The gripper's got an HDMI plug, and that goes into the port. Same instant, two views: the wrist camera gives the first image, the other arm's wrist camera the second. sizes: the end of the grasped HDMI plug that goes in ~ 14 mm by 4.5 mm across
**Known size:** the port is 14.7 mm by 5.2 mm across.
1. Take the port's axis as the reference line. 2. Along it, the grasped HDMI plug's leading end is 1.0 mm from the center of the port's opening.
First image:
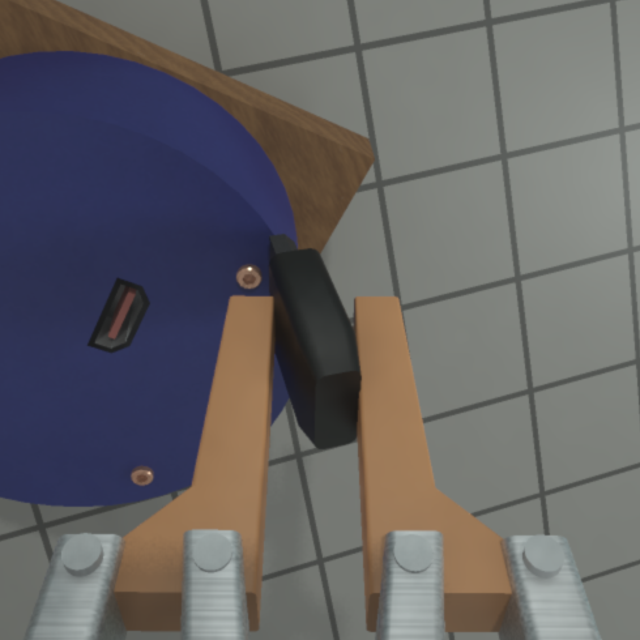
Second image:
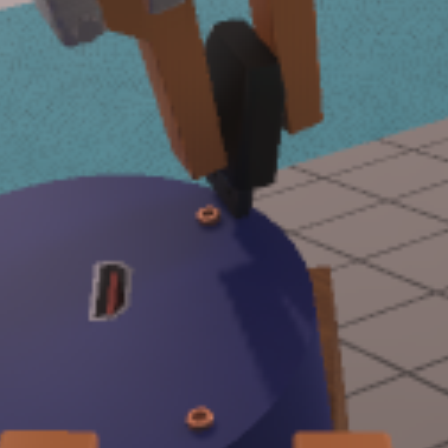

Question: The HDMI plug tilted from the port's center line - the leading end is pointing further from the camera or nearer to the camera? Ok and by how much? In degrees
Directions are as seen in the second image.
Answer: Further, 2 degrees

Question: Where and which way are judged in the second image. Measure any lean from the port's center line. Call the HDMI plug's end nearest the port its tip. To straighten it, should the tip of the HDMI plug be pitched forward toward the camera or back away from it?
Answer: The tip should be pitched forward toward the camera.

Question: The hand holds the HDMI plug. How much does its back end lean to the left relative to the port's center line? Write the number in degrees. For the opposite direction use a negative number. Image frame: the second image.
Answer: -12

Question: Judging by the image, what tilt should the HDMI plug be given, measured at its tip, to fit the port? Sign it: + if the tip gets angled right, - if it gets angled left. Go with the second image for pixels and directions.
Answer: 12°

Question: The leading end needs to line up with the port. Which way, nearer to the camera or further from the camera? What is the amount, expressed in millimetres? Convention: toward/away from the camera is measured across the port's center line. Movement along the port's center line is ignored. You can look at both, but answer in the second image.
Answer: Nearer, 19 mm

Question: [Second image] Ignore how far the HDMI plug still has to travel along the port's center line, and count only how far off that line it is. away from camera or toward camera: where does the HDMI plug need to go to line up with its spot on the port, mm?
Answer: toward camera, 19 mm

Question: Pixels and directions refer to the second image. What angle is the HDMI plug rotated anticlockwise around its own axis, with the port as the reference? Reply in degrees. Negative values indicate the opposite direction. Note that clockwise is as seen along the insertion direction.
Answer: 27

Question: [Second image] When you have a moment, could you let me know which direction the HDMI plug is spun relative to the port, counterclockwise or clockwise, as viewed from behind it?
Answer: Counterclockwise
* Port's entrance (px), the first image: [120, 318]
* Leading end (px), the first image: [281, 264]
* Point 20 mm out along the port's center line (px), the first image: [103, 392]
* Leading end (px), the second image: [230, 196]
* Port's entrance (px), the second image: [111, 289]
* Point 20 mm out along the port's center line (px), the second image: [90, 205]
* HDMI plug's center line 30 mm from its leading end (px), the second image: [243, 66]
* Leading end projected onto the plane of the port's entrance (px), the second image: [231, 200]
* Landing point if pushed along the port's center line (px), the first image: [281, 261]

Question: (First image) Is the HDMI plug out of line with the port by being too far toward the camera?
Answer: Yes
